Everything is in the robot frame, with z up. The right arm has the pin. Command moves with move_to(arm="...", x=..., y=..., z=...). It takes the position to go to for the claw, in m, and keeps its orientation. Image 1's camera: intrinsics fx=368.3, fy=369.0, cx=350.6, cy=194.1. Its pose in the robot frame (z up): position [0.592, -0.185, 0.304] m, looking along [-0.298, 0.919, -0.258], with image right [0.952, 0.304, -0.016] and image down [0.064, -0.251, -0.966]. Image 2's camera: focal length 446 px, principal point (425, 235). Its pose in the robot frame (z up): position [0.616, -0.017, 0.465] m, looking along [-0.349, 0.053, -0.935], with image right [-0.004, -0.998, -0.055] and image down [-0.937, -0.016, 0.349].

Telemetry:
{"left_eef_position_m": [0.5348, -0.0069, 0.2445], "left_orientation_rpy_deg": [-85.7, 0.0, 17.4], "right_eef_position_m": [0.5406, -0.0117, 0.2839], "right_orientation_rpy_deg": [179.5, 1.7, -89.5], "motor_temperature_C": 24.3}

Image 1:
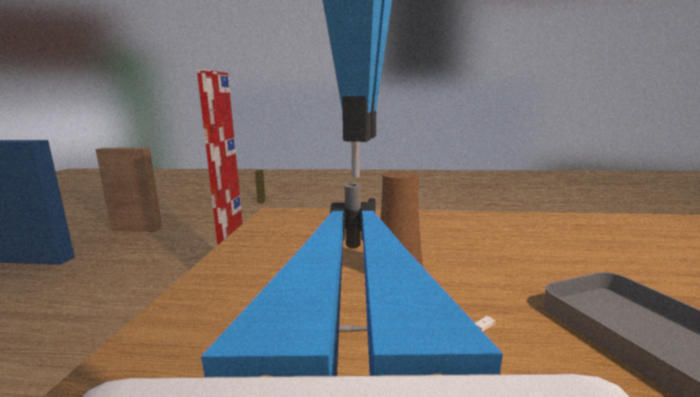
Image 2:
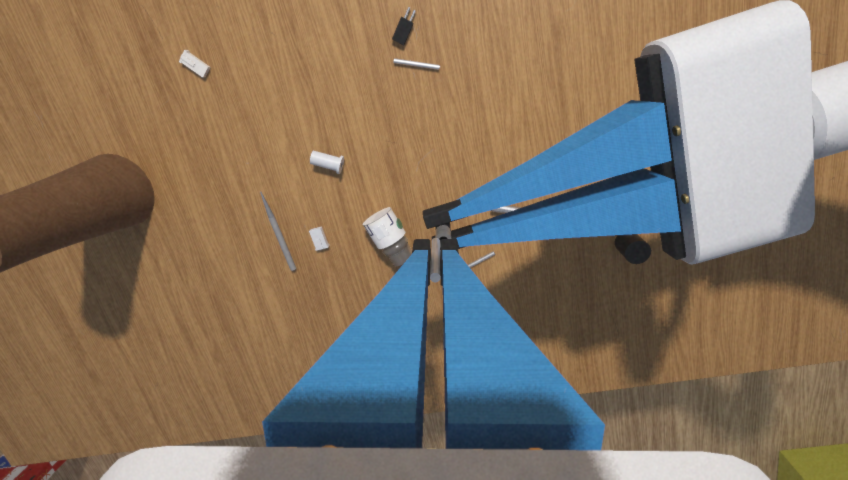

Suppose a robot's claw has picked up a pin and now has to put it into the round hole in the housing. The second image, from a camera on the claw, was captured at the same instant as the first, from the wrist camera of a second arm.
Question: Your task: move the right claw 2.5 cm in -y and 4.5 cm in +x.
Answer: move_to(arm="right", x=0.5856, y=-0.0367, z=0.2839)
